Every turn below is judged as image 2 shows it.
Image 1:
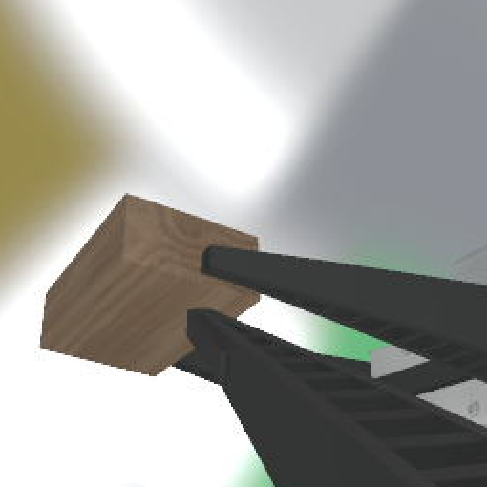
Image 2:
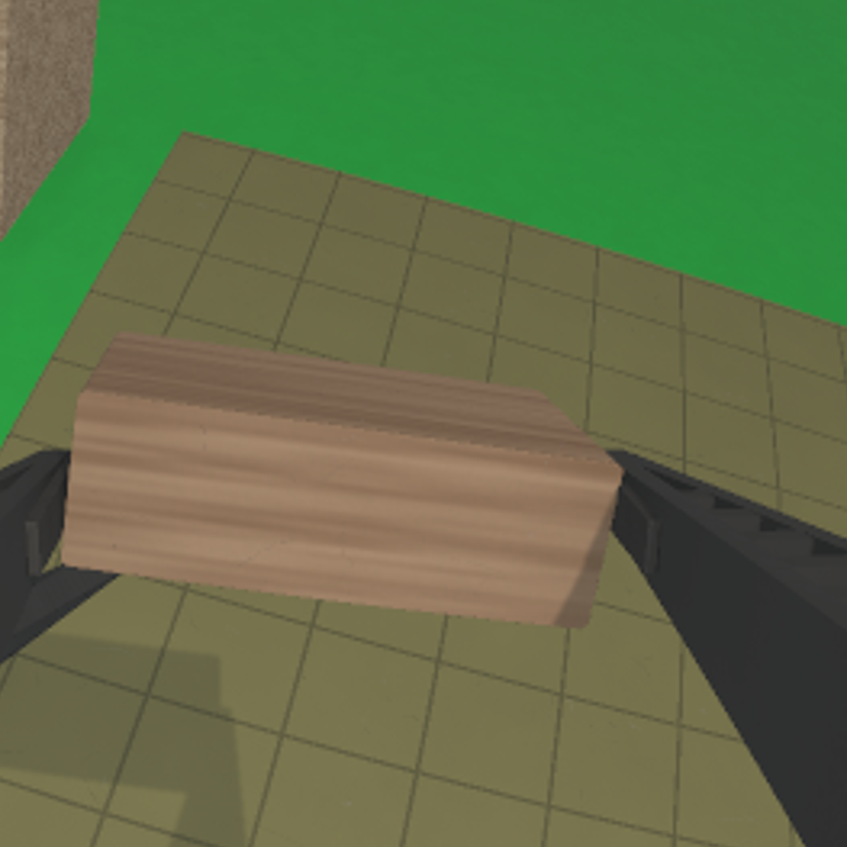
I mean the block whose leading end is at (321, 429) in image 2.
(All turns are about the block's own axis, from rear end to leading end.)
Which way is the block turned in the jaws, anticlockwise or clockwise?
clockwise
